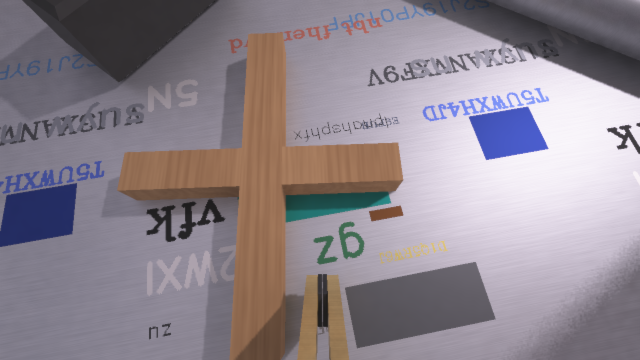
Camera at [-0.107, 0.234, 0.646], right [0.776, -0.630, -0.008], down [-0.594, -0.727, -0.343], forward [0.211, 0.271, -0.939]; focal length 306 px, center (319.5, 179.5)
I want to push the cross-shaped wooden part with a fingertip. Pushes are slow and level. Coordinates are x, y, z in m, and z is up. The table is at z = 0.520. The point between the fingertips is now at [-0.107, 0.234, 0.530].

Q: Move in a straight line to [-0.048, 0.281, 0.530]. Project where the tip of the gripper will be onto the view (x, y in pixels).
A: [357, 112]

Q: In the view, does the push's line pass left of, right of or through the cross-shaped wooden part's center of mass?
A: Right of it

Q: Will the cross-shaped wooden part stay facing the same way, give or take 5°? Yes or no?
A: No

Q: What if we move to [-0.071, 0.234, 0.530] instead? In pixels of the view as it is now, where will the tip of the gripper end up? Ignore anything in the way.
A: [395, 225]
